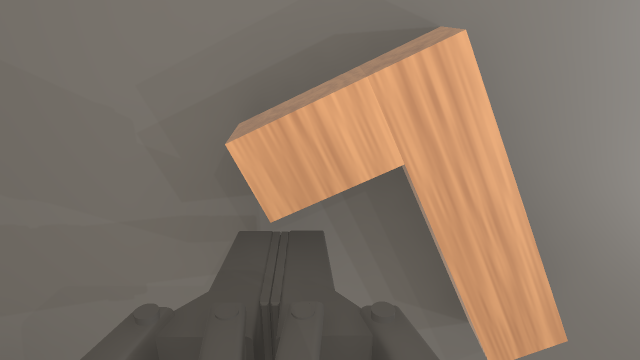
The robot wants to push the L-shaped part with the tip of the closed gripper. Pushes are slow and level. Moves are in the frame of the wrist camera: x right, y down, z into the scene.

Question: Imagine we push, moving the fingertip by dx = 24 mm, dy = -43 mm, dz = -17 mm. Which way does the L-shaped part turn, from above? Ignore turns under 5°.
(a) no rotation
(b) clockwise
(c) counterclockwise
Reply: b
